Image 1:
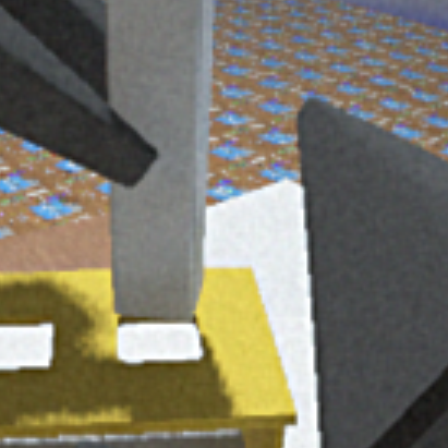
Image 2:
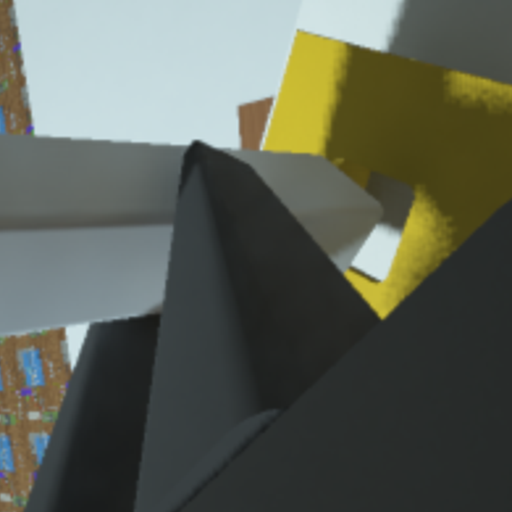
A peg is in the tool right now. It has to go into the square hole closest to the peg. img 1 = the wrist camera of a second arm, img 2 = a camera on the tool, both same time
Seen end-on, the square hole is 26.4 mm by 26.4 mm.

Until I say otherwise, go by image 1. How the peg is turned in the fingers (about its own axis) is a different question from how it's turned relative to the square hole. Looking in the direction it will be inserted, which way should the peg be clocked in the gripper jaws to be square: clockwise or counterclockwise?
Clockwise
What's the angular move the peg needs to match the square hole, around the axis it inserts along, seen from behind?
15 degrees counterclockwise
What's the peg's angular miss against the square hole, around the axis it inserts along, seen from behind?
15 degrees clockwise
